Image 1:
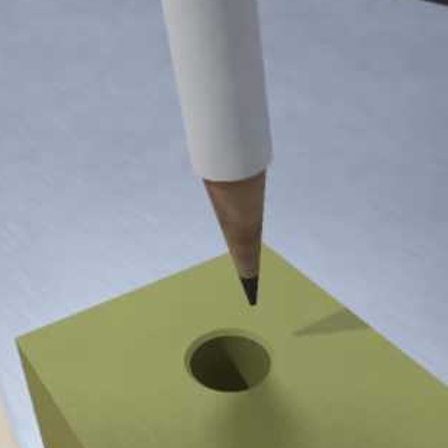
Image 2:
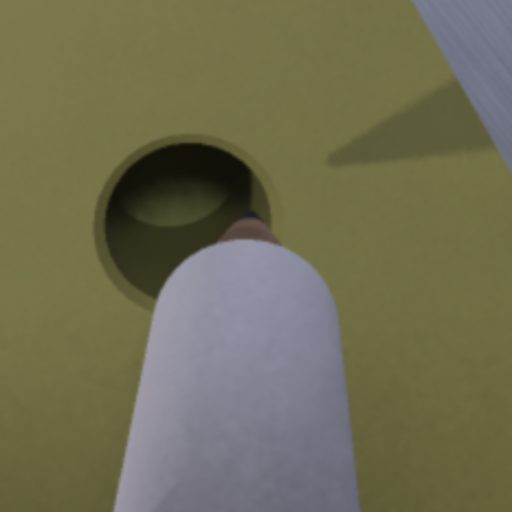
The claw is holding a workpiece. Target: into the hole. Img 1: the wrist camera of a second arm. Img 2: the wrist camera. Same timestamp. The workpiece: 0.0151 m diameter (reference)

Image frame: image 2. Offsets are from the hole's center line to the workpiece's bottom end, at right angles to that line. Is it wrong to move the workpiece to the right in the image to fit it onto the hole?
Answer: Yes
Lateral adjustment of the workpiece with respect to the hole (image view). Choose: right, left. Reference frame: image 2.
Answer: Left
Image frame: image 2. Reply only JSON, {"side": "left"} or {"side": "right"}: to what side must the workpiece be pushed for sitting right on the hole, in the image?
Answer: {"side": "left"}
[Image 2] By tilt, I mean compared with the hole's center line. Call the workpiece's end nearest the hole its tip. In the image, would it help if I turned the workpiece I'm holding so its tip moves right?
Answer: No
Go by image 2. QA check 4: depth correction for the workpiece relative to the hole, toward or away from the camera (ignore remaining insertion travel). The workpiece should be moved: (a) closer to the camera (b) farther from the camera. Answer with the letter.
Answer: b
